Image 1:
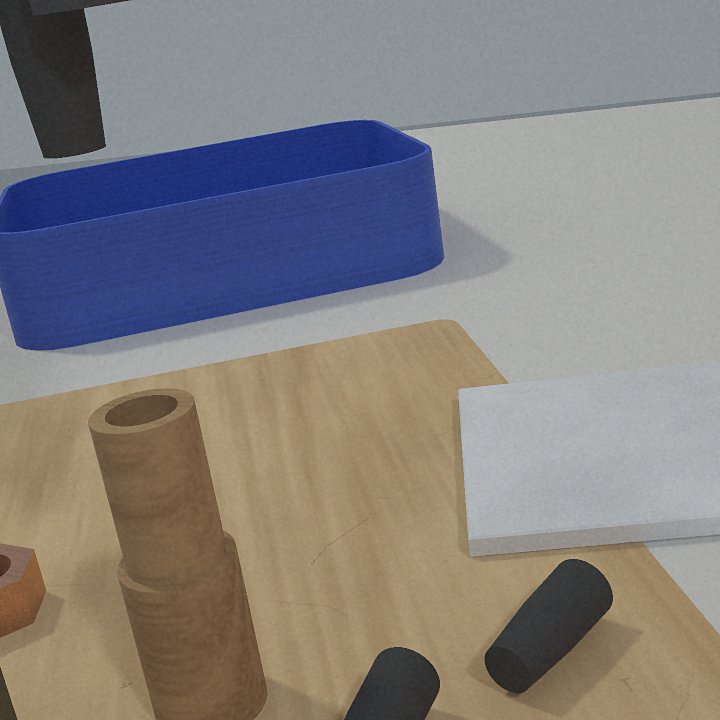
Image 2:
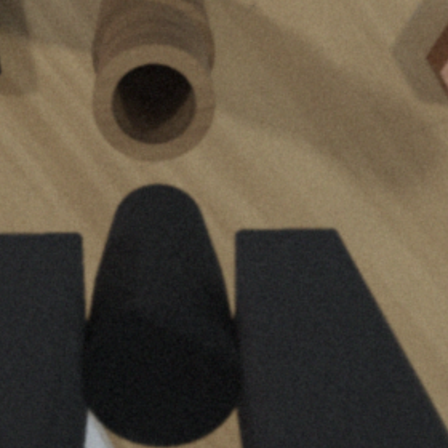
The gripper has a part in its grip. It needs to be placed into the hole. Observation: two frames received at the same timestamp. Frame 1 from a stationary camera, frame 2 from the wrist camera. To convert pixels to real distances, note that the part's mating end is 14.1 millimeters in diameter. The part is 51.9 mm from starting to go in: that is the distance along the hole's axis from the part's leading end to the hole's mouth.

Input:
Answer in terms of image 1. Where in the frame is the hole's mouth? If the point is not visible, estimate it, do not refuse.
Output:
(141, 410)

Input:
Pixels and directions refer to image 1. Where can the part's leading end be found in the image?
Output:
(74, 151)

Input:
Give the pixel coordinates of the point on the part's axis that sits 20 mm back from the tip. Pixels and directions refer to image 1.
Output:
(47, 37)

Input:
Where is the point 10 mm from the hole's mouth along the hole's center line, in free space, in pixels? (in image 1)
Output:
(130, 363)

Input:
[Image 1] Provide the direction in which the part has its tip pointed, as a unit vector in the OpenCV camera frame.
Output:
[0.14, 0.92, 0.36]

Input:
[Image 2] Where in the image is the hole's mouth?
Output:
(153, 104)

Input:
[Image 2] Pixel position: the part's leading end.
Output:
(158, 226)

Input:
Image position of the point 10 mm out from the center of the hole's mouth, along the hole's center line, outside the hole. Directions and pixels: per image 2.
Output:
(153, 122)

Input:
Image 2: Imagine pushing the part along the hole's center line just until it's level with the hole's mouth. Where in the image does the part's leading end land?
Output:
(155, 100)

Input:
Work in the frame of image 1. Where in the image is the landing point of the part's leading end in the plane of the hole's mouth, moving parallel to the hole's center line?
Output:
(137, 411)

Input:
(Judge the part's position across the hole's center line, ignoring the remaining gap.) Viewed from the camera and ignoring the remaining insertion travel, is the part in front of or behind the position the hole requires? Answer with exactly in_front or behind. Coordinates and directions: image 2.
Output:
in_front

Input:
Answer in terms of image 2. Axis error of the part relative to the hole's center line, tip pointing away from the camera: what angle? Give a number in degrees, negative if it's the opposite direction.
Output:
0
